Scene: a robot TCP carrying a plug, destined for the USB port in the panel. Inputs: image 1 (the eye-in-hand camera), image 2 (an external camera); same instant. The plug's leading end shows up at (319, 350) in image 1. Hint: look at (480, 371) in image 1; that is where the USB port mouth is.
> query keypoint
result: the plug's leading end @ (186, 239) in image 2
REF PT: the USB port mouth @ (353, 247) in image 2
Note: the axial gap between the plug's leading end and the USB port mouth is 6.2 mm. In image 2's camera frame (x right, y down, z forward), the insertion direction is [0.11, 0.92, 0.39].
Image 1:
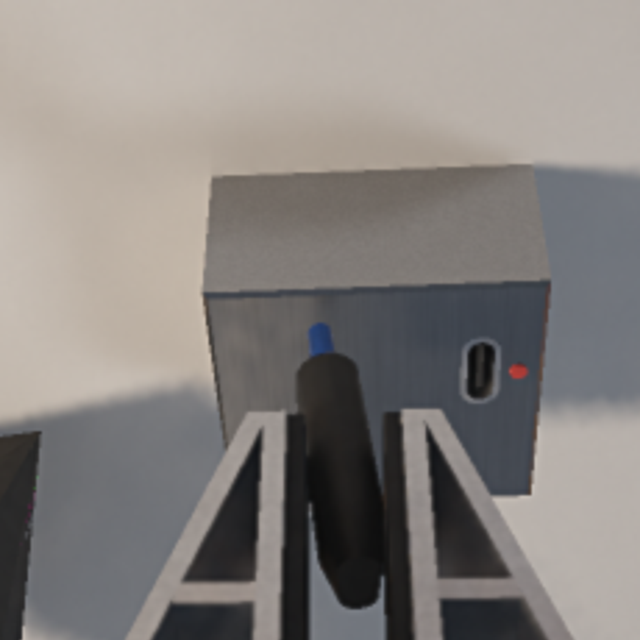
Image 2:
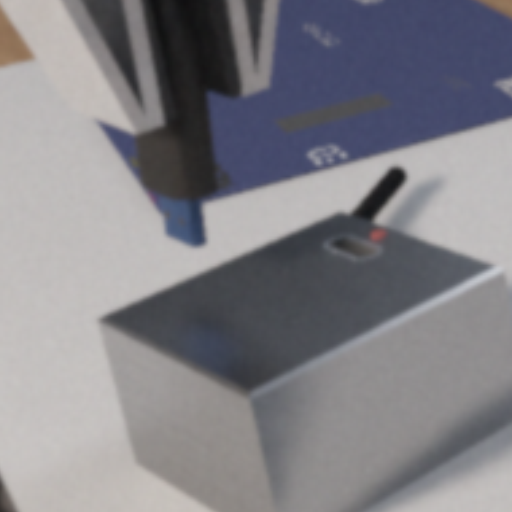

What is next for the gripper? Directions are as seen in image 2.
Swing the plug's tail end 6° left and 3° to the near side, pivoting on its leading end. Move the plug 20.6 mm right. Then guide it straight in.
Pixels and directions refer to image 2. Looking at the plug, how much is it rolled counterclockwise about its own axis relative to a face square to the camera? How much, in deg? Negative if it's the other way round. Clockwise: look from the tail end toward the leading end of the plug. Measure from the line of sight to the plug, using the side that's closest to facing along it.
27
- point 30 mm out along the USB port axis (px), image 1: (501, 571)
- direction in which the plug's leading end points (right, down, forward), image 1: [-0.12, -0.76, 0.64]
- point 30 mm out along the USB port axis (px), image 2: (311, 33)
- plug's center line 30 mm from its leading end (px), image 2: (157, 11)
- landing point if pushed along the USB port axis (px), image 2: (196, 282)
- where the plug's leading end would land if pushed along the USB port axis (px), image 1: (319, 312)
